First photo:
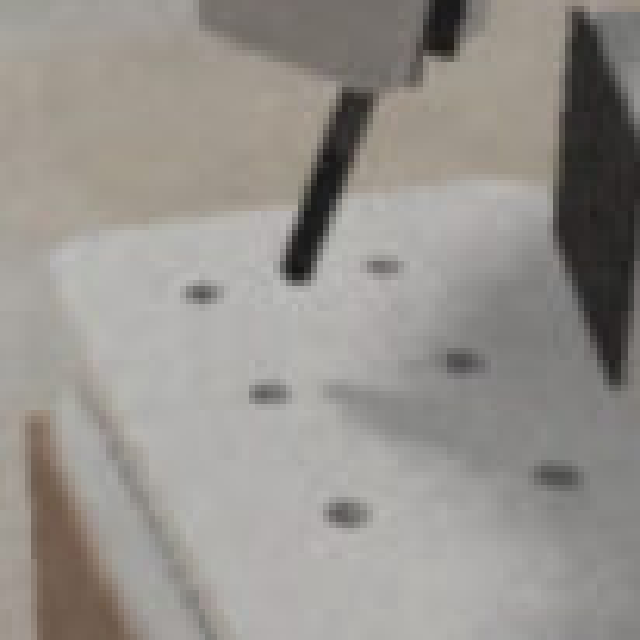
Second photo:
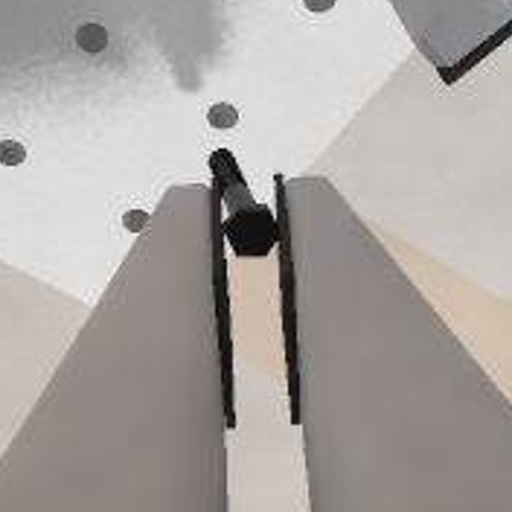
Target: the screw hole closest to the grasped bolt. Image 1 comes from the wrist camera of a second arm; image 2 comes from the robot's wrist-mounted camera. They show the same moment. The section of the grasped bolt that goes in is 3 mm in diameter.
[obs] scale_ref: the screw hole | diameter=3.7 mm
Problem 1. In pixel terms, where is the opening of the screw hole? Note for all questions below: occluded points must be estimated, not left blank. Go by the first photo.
[269, 393]

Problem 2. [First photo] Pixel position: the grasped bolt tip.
[295, 273]

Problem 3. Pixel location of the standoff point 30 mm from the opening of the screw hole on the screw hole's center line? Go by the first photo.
[276, 61]

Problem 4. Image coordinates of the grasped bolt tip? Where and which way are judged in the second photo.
[221, 161]

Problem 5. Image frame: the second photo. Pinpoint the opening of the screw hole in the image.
[222, 116]

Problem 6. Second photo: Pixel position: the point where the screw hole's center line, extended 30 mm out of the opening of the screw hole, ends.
[230, 280]

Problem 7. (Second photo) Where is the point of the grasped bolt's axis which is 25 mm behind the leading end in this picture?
[251, 230]

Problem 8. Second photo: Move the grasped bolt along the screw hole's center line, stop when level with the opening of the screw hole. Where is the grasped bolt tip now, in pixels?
[218, 102]

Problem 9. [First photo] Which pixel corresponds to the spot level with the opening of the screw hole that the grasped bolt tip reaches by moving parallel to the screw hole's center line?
[291, 398]

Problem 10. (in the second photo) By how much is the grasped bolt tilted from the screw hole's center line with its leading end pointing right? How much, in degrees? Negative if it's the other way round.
-6

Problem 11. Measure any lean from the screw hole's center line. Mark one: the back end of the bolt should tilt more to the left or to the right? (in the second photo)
left

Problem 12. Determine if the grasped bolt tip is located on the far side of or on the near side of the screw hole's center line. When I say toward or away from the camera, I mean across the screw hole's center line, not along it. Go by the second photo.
near side

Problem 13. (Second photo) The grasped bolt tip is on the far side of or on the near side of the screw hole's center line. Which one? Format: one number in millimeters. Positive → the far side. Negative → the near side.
-1.9

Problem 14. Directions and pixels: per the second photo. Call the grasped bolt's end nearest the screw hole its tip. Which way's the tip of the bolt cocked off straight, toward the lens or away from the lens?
Away

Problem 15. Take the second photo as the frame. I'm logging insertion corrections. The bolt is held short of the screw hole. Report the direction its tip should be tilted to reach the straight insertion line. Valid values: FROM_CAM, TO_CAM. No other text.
TO_CAM

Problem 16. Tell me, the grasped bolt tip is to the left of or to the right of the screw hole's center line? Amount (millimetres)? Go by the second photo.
left, 0.4 mm

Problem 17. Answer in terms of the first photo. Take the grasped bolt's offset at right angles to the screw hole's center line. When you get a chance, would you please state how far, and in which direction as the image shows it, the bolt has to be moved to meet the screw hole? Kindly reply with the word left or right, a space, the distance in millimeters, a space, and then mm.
left 1.8 mm

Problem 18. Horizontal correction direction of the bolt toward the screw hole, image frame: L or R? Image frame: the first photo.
L
